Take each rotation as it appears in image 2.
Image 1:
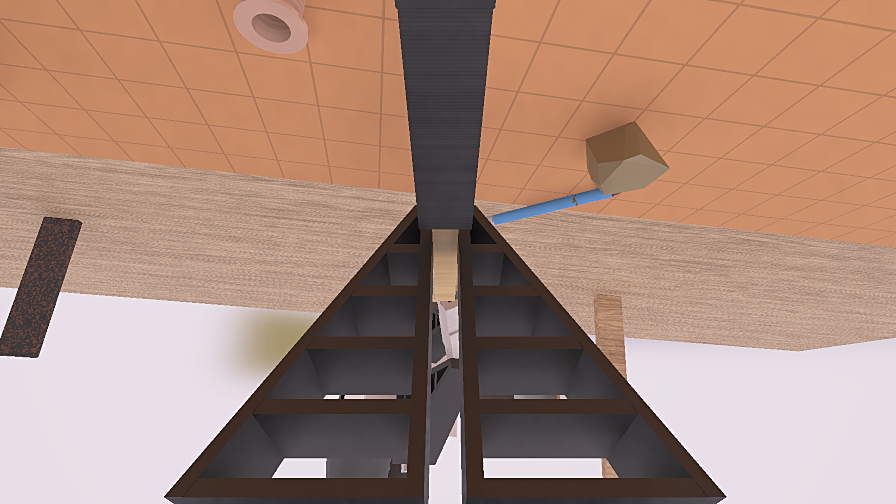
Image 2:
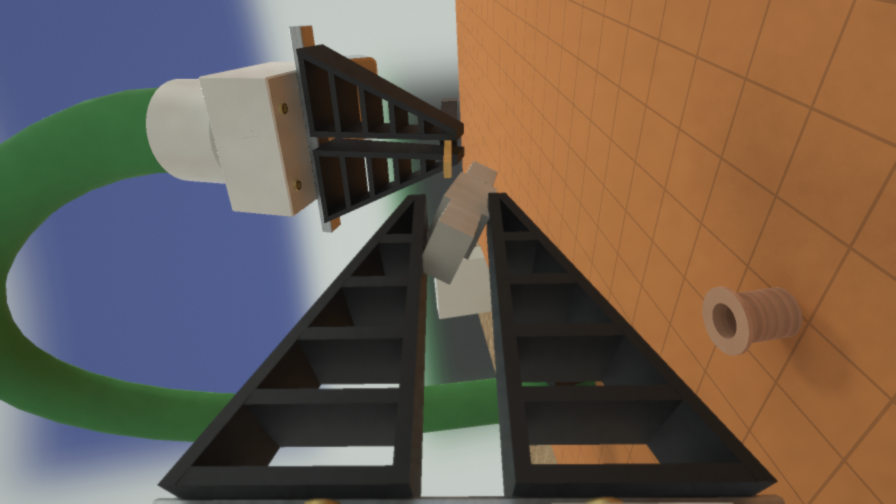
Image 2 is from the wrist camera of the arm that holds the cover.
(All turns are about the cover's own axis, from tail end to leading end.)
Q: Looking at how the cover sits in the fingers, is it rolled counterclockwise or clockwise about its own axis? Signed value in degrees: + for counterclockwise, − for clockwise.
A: -25
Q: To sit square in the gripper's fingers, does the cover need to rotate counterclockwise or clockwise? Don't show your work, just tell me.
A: counterclockwise
